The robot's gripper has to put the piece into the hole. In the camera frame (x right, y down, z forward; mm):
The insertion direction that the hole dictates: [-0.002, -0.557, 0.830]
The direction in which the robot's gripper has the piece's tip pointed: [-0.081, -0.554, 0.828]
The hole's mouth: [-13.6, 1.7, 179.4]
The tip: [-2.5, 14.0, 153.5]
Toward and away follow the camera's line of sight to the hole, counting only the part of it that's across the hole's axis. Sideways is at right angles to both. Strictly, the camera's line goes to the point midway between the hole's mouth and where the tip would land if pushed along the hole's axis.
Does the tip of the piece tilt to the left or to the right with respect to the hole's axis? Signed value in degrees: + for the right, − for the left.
-4

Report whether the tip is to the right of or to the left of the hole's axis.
right

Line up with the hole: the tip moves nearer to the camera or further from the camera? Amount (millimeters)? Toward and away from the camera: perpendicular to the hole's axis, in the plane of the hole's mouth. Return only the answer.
5.1 mm further

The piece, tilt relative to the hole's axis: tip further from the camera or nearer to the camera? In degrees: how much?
0 degrees
